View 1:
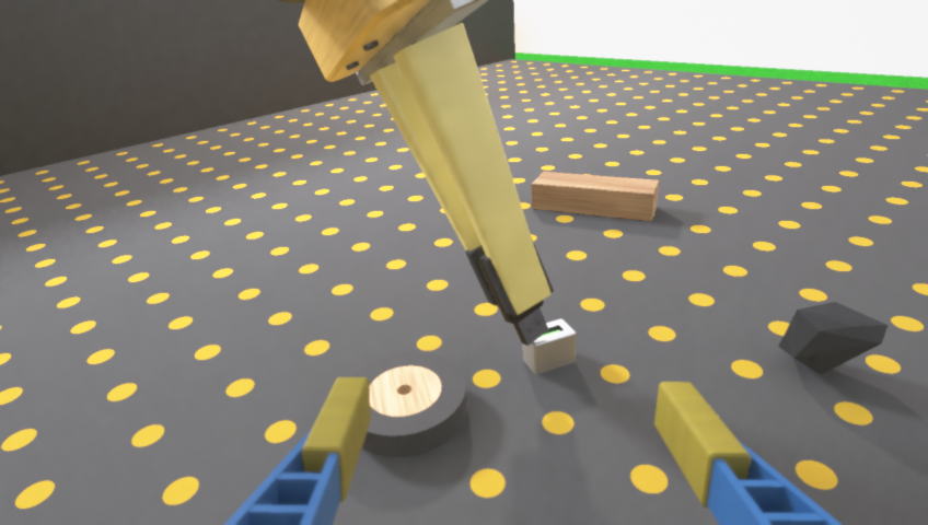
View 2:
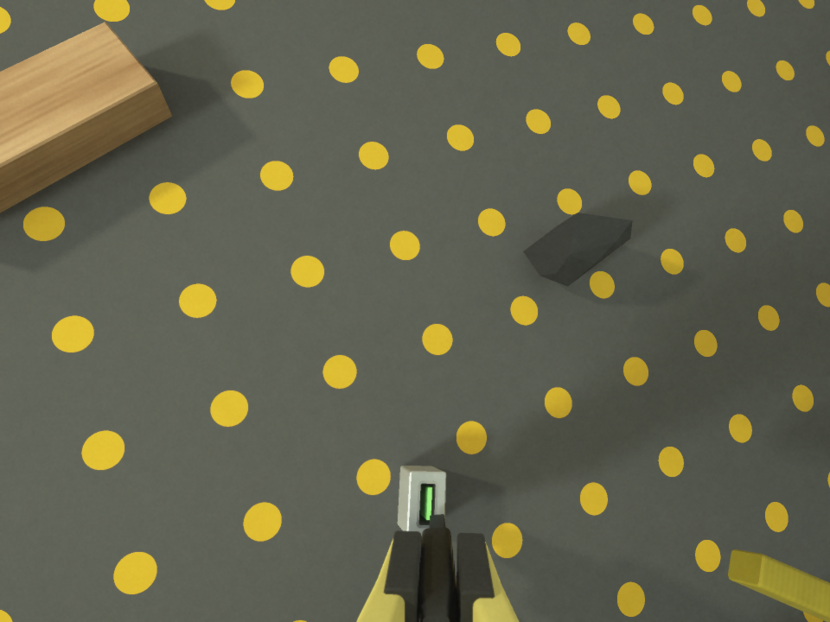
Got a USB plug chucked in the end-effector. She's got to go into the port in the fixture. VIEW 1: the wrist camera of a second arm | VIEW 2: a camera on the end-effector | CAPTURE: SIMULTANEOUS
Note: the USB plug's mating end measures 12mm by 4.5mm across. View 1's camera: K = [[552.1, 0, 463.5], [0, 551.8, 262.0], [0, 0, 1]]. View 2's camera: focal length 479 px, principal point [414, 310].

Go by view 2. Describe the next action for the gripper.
Tilt the USB plug's rear end 16° right and 14° up in the image, pivoting on its tip. Turn it 11° clockwise, as seen from its rear end. Shift the USB plug 3 mm left and 8 mm up in the image. Then guide it straight in.
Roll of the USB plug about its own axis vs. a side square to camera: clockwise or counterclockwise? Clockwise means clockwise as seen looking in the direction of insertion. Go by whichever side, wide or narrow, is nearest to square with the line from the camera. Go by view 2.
Counterclockwise
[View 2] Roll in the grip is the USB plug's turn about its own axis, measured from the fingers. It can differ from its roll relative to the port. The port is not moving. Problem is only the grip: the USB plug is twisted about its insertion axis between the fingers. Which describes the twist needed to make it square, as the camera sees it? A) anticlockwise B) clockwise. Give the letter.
B
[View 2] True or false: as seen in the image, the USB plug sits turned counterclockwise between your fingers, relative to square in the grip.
True
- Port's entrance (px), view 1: [548, 331]
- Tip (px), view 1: [535, 337]
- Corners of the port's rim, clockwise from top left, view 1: [533, 332], [558, 324], [564, 330], [538, 338]
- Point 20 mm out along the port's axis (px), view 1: [548, 290]
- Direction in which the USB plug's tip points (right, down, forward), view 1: [0.41, 0.87, 0.29]
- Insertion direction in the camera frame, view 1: [0.07, 0.88, 0.47]
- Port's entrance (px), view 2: [427, 504]
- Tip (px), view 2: [439, 532]
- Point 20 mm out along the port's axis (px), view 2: [445, 518]
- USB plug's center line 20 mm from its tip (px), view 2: [438, 572]
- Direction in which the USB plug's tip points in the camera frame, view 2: [0.05, -0.06, 1.00]
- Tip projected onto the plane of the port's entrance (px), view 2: [437, 531]
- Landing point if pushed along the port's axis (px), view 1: [535, 341]
